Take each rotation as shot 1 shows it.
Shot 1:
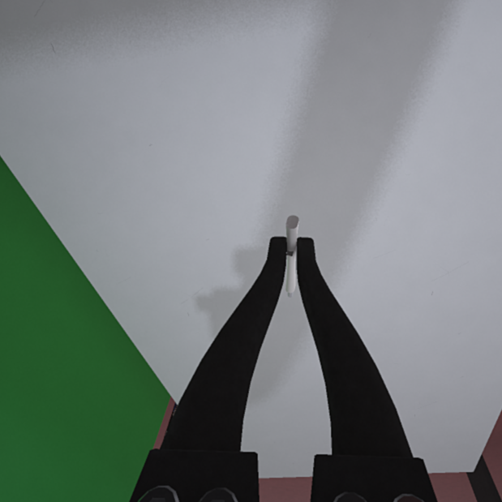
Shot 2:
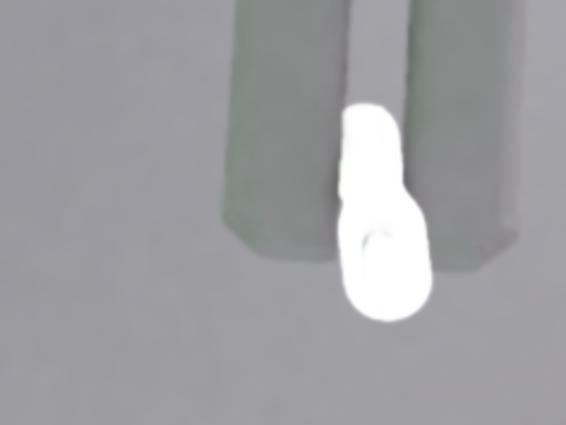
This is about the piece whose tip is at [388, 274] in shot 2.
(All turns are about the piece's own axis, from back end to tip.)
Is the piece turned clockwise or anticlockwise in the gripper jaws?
clockwise

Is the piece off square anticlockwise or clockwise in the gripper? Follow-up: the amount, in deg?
clockwise, 10°
